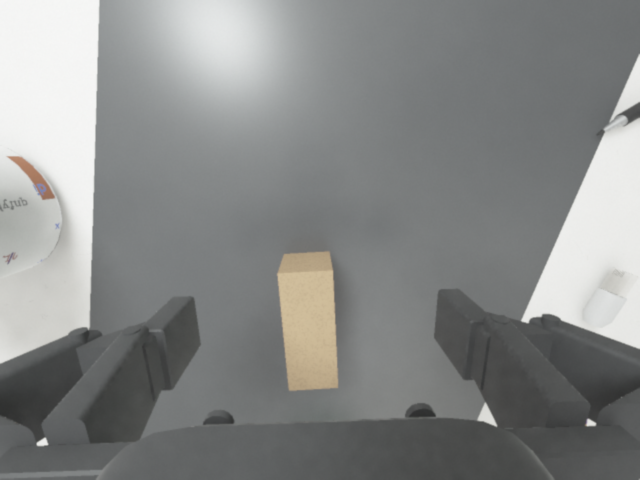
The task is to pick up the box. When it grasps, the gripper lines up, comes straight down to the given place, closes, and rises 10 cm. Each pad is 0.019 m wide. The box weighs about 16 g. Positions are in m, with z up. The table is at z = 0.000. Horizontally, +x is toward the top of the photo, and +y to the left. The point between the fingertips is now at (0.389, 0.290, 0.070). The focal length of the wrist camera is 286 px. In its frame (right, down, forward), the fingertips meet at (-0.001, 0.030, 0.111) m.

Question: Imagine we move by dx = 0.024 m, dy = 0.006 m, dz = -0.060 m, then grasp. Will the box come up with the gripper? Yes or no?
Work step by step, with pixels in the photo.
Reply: Open fingertips: (224, 228) and (385, 224)
Their height above the table: 0.010 m
Way in: clear.
Between the pads: nothing. They close 0.009 m to the side of it.
Answer: No

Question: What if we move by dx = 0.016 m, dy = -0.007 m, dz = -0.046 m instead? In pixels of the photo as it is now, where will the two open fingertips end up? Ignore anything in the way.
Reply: (242, 247) and (415, 243)
